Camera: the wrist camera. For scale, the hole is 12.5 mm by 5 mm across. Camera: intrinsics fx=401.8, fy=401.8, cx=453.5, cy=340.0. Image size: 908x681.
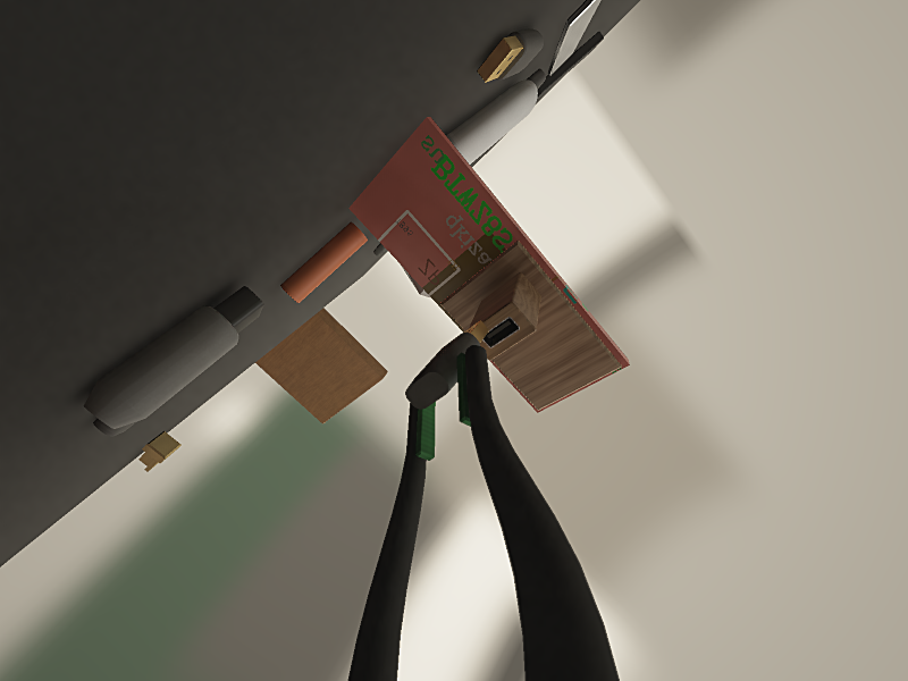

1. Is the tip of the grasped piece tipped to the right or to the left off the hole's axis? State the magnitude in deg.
8 degrees right

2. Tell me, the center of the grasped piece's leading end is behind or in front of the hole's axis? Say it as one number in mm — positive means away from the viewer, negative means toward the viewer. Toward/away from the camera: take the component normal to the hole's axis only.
2.9

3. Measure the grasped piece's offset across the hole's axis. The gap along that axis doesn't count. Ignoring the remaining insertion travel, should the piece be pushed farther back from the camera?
No.

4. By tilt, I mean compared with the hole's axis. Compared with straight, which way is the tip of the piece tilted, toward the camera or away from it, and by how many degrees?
Away from the camera, 2°

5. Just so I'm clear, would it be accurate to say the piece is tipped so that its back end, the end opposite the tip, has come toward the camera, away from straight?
Yes

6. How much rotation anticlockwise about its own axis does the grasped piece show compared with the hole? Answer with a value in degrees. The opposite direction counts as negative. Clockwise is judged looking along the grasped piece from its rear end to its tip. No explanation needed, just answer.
1

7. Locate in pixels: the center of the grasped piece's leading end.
(472, 334)

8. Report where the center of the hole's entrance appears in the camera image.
(499, 332)

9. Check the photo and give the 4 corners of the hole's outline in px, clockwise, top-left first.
(481, 337), (509, 317), (519, 328), (490, 347)

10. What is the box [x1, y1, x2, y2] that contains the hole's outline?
[481, 317, 519, 347]

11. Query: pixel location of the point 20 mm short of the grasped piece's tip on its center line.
(450, 361)

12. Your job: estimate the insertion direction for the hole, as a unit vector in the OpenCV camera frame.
[0.24, -0.48, 0.84]

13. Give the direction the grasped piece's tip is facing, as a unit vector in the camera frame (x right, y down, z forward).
[0.35, -0.40, 0.84]

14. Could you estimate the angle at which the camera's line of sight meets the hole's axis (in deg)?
29

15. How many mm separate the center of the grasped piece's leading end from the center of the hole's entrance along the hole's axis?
2.4 mm

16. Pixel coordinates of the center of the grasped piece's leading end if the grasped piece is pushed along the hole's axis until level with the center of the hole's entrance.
(473, 331)

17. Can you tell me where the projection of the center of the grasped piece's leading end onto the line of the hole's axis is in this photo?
(498, 336)
